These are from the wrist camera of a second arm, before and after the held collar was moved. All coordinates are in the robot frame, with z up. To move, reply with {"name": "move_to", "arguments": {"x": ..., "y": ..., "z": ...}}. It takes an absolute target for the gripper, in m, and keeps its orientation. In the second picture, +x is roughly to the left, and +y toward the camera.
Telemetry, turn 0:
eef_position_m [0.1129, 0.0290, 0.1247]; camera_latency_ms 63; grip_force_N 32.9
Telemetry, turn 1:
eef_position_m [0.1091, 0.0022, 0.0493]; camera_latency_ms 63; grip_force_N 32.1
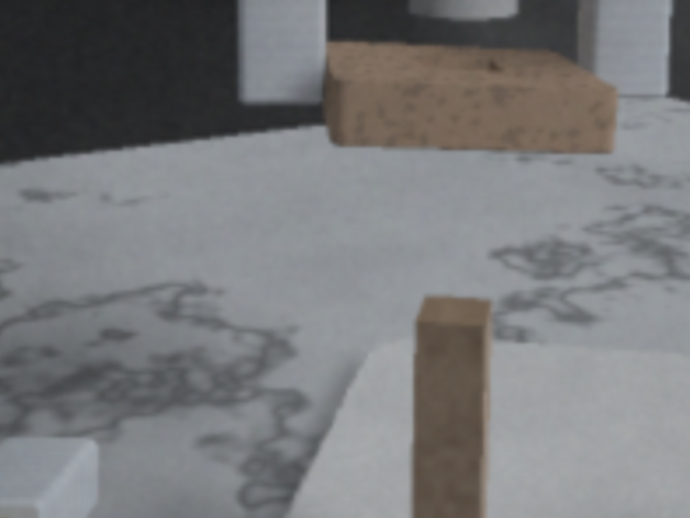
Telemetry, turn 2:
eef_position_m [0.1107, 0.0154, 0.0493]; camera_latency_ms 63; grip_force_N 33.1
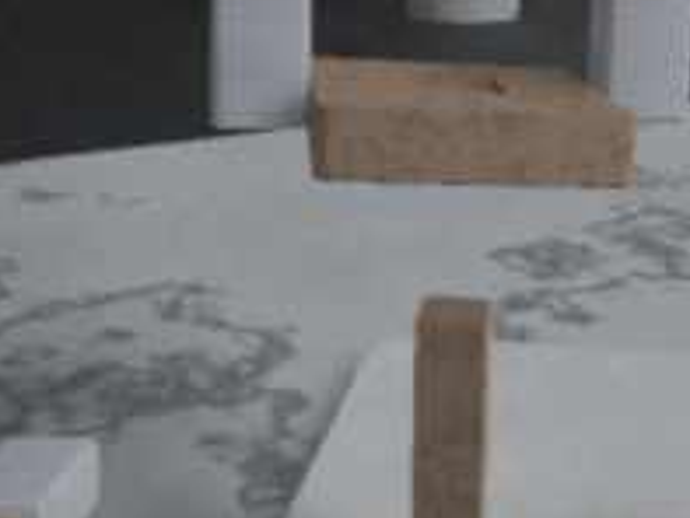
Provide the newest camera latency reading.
63 ms
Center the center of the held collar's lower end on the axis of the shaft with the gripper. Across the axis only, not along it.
{"name": "move_to", "arguments": {"x": 0.1116, "y": 0.0283, "z": 0.0493}}
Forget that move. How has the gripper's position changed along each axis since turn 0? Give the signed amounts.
[-0.0022, -0.0136, -0.0754]
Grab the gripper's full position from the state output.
[0.1107, 0.0154, 0.0493]
